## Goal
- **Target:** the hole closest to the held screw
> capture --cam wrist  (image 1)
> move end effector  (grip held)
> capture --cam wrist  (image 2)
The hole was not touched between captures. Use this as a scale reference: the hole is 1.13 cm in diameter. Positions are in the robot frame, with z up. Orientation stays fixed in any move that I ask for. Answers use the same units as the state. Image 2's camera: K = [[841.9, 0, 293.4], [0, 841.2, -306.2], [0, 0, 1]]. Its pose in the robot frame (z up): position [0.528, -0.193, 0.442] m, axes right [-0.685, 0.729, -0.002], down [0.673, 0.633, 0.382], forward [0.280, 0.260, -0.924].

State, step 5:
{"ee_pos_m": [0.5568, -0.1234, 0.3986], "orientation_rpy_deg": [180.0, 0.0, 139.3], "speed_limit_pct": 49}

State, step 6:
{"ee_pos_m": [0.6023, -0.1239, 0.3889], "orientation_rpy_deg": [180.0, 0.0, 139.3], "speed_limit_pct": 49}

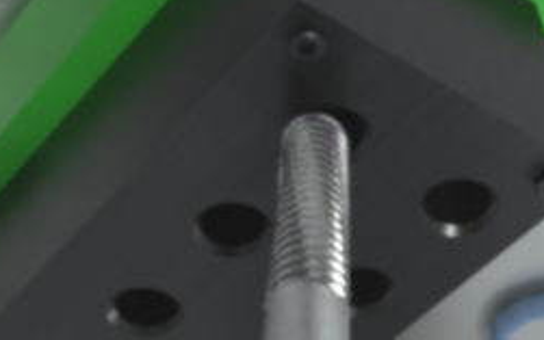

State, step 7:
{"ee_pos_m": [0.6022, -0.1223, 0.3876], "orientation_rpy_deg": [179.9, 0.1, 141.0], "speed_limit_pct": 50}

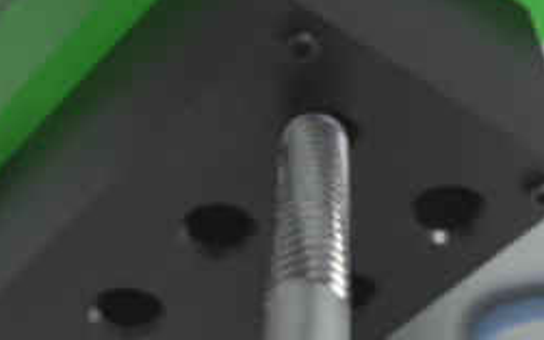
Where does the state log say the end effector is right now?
[0.6022, -0.1223, 0.3876]
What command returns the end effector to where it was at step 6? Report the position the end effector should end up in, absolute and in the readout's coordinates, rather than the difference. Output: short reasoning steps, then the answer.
Now at [0.6022, -0.1223, 0.3876]
Move by [0.0001, -0.0016, 0.0013]
x: 0.6022 + 0.0001 = 0.6023
y: -0.1223 - 0.0016 = -0.1239
z: 0.3876 + 0.0013 = 0.3889
=> [0.6023, -0.1239, 0.3889]
